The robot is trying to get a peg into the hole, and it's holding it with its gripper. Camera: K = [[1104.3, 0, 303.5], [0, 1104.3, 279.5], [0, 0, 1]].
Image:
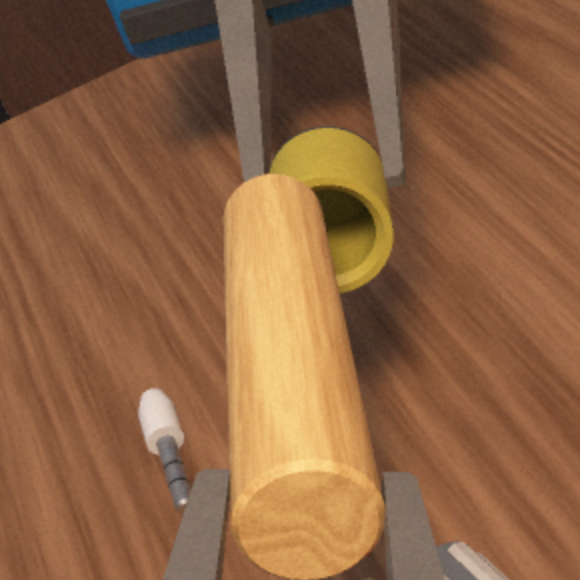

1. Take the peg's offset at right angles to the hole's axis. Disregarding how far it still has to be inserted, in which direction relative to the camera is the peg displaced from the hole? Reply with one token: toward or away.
toward
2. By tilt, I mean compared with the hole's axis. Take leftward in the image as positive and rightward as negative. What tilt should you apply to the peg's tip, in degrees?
-5.1°
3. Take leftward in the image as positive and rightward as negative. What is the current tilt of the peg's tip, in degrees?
5.1°
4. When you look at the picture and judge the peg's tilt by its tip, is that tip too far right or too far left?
The tip is too far left.
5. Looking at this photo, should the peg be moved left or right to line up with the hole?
It should be moved right.
